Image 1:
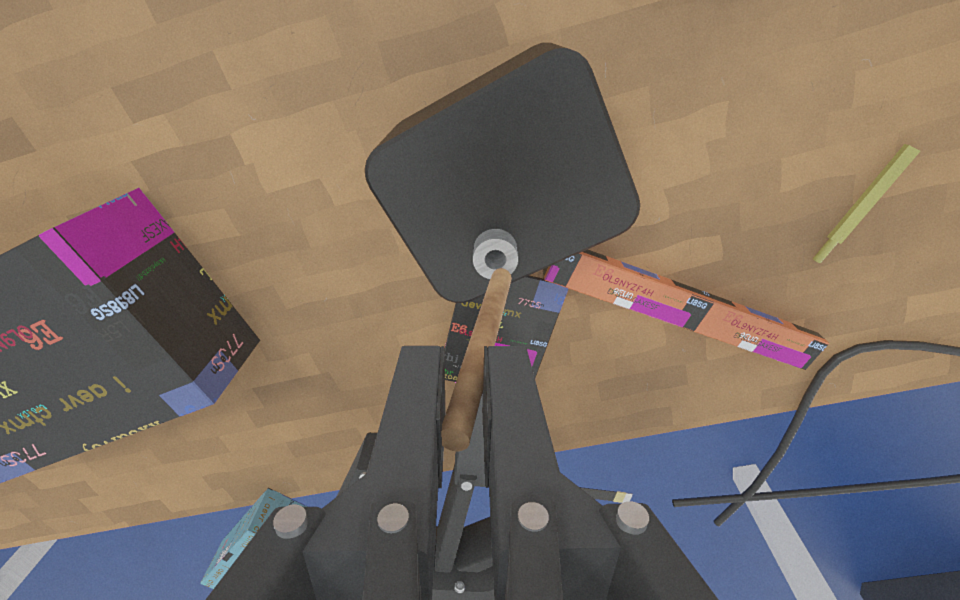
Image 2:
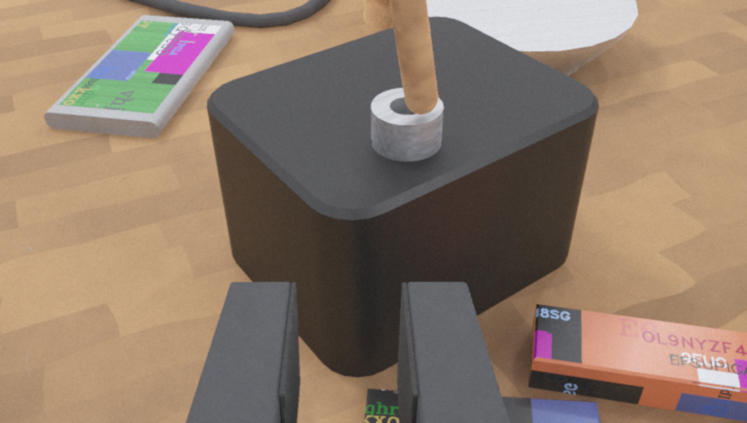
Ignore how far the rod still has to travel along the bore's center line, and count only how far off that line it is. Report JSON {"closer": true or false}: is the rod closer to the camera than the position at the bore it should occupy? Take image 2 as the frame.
{"closer": true}
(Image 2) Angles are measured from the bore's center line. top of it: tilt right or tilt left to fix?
right
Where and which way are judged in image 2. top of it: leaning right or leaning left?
left
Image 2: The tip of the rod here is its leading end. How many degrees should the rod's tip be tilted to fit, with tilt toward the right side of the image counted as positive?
-8.5°
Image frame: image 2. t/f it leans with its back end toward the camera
true
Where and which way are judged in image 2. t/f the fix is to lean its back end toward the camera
false
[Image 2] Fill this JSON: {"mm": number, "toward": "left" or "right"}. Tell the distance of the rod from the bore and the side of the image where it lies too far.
{"mm": 3.4, "toward": "right"}
